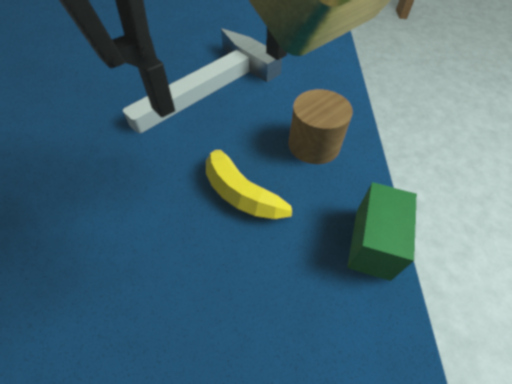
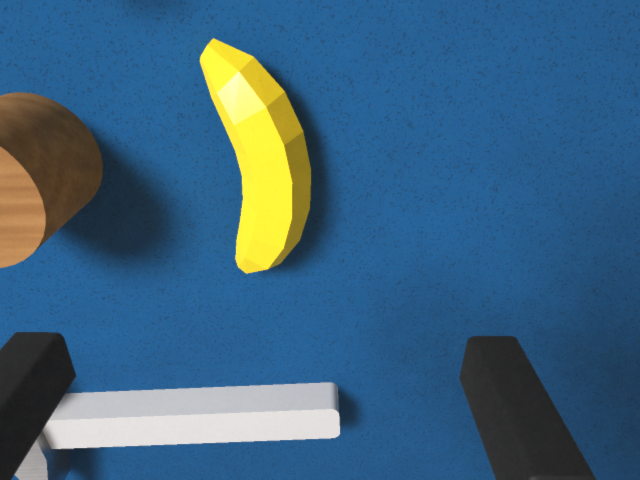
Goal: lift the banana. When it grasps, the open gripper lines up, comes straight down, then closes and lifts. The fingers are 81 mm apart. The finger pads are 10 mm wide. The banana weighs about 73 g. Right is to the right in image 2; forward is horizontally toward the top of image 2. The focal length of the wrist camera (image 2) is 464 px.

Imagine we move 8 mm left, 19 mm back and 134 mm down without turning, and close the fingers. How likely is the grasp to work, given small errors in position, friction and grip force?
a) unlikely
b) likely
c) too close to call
c

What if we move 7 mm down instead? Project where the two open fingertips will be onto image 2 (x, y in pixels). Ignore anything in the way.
[86, 332] and [453, 335]

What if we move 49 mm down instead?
[148, 241] and [418, 243]
